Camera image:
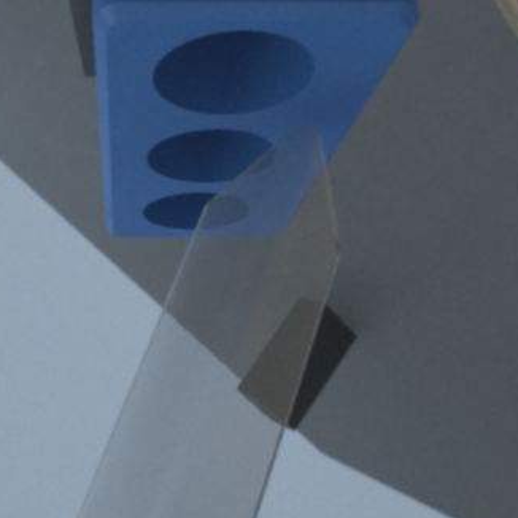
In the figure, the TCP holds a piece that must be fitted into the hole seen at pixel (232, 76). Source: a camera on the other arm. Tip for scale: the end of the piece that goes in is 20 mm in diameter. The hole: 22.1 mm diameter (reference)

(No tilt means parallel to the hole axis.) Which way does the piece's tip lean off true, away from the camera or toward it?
Away
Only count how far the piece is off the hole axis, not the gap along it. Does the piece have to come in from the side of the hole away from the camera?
Yes
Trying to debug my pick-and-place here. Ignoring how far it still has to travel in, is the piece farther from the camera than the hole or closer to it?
Farther
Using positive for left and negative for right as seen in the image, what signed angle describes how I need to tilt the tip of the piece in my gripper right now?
20°
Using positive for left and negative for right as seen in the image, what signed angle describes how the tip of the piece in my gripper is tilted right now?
-20°
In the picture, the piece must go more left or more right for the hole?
More left
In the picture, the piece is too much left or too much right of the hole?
Too much right
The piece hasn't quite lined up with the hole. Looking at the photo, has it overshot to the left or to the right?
It has overshot to the right.
